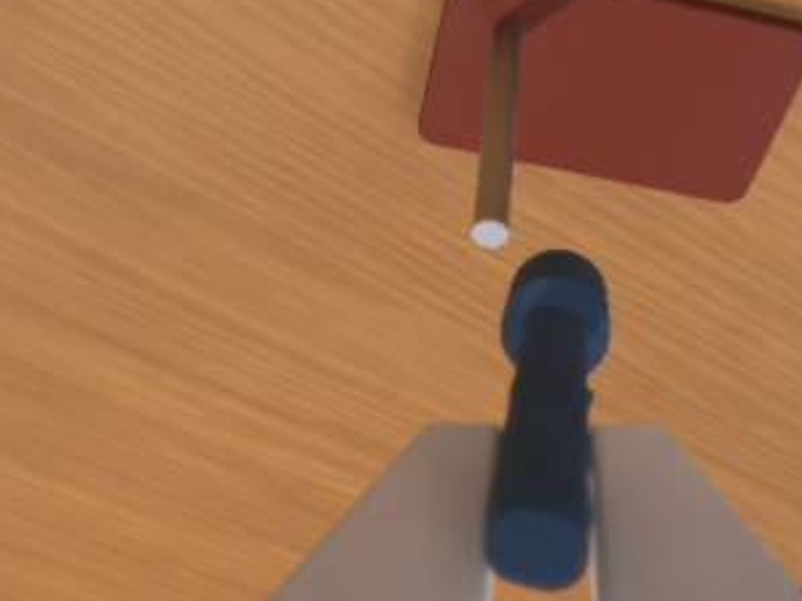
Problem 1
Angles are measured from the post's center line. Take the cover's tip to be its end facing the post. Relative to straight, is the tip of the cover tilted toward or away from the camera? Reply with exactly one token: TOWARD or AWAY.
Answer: AWAY
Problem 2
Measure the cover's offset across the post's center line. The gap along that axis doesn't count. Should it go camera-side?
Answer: No.
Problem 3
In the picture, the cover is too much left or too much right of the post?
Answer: Too much right
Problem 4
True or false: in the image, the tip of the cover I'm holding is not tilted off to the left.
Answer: True
